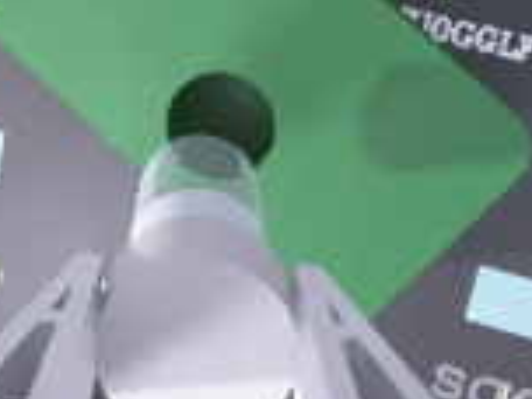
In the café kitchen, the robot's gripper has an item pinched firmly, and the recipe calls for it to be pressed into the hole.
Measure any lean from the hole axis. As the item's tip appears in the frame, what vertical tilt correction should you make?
Tip tilted down

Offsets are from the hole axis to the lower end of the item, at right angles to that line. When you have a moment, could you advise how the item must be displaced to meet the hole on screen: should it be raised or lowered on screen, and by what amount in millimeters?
Raised, 6.5 mm

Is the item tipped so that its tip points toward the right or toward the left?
Its tip points toward the left.

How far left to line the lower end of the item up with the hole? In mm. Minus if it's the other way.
0.4
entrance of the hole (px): [219, 126]
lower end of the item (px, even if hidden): [199, 188]
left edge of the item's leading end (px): [147, 188]
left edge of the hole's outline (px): [165, 124]
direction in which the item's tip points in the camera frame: [0.04, -0.23, 0.97]

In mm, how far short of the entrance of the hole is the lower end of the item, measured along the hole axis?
Unclear from nearly end-on: about 18 to 39 mm. A side view would settle it.
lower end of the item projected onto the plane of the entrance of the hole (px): [221, 154]
